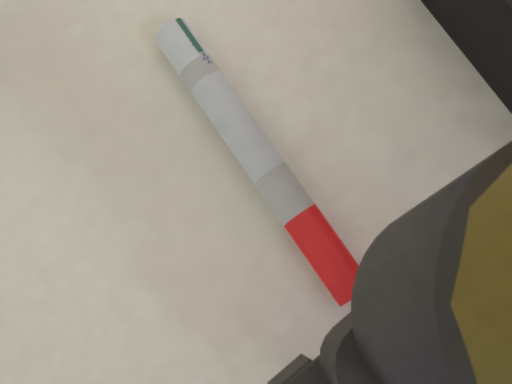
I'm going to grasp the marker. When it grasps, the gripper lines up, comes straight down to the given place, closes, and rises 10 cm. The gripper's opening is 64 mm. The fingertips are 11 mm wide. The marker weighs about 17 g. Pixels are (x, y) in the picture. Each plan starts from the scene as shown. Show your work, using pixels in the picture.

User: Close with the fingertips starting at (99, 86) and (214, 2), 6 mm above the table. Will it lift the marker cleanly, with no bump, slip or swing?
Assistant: Way in: clear.
The fingers overlap it by 10 mm from their tips.
Width at the pads: 15 mm
Once gripped, the pads press on it head-on.
Weight: about 17 g
Center of mass: (259, 158), 68 mm horizontally from the middle of where it's gripped
The pads can hold that.
Answer: Yes.

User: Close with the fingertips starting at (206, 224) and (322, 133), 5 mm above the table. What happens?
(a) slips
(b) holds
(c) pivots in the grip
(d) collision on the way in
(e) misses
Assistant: Way in: clear.
The fingers overlap it by 11 mm from their tips.
Width at the pads: 16 mm
Once gripped, the pads press on it head-on.
Weight: about 17 g
Center of mass: (259, 158), 8 mm horizontally from the middle of where it's gripped
The pads can hold that.
Answer: b
